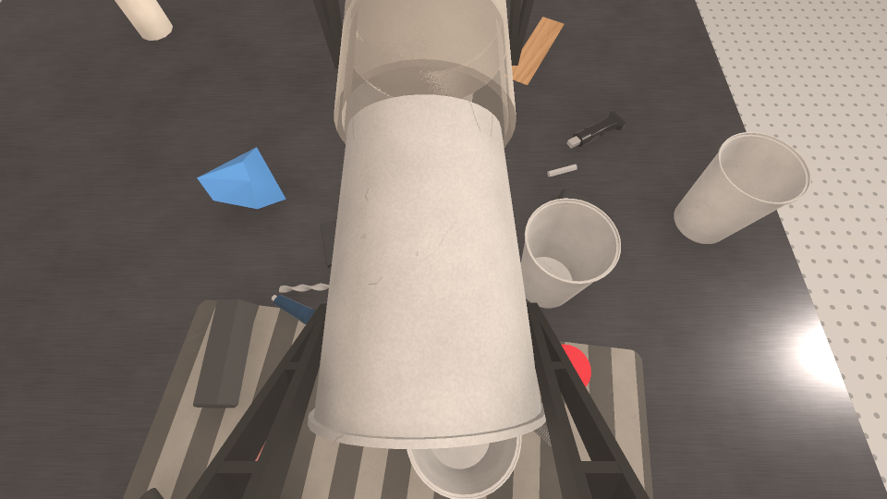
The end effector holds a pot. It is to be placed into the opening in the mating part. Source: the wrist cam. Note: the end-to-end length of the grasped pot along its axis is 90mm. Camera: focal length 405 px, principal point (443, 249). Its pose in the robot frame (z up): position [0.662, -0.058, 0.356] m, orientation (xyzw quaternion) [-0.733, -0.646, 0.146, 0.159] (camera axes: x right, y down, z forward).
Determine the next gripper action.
Tilt the pot's rear end 10 degrees to the near side, pivoting on its tip. Move the pot 4 mm to the far side. Then guide it straight in.
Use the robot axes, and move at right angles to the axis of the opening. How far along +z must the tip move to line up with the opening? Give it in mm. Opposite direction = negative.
-4
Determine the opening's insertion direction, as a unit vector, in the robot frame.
[-0.99, 0.11, 0.08]
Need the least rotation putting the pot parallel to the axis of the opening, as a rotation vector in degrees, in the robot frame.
[-1, -10, -1]
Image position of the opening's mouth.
(425, 129)
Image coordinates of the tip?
(425, 136)
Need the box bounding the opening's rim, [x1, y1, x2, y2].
[342, 66, 508, 172]
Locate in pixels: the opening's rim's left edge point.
(343, 127)
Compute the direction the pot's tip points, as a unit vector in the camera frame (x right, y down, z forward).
[-0.02, -0.98, 0.17]
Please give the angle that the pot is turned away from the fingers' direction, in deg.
46
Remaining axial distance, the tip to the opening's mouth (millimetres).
6 mm
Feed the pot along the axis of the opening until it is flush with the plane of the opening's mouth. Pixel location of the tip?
(425, 122)
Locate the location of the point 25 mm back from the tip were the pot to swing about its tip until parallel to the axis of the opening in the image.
(424, 201)
